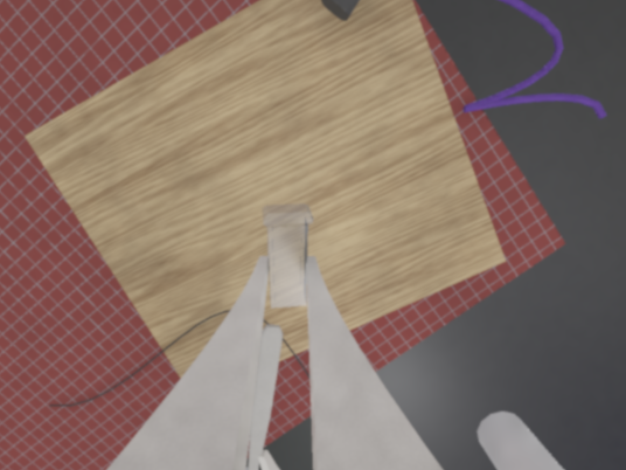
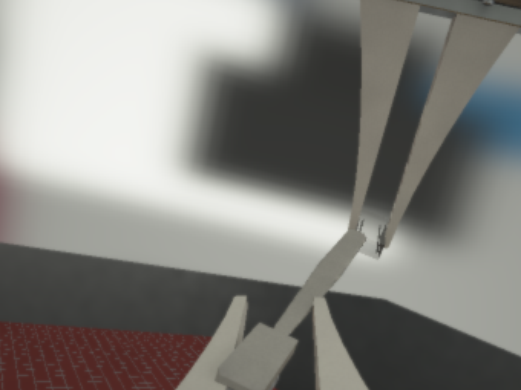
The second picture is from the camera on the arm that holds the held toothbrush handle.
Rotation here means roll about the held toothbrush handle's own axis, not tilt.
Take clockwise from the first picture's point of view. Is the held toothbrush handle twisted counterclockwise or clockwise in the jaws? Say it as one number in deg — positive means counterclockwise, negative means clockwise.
18
